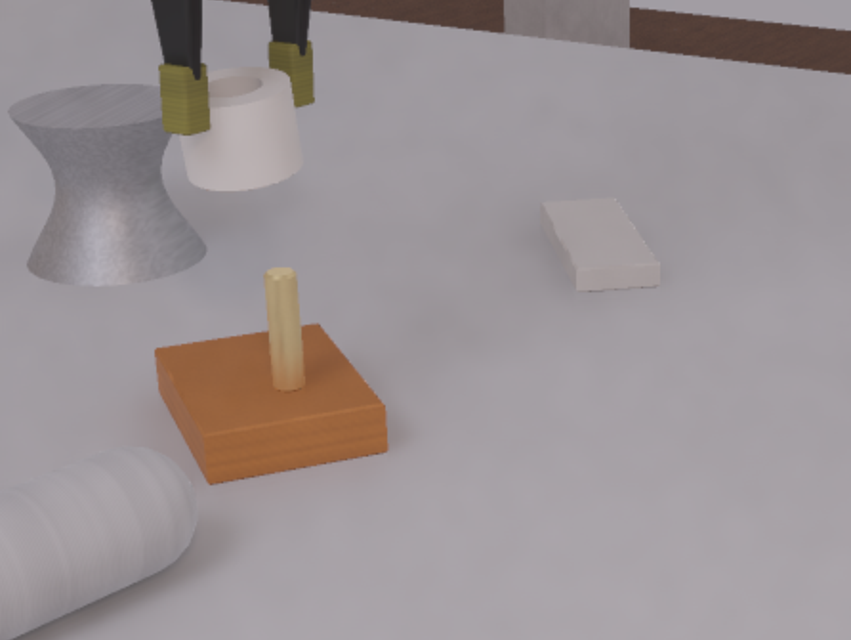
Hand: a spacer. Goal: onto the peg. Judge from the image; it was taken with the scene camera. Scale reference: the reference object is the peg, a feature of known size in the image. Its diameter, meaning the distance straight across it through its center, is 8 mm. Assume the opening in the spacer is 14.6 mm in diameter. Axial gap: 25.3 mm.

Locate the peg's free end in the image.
(279, 271)
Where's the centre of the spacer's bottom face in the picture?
(245, 169)
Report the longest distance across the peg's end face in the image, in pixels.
26 px
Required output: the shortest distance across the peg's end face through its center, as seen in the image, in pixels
9 px
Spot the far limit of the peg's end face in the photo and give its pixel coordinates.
(279, 267)
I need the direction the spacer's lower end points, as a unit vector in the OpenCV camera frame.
[0.06, 0.86, 0.50]
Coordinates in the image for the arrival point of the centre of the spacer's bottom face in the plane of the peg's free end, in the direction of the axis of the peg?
(254, 269)
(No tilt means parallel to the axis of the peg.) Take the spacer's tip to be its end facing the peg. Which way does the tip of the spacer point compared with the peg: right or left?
Right
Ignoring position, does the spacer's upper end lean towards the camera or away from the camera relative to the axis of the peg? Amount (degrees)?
Towards, 5.0°
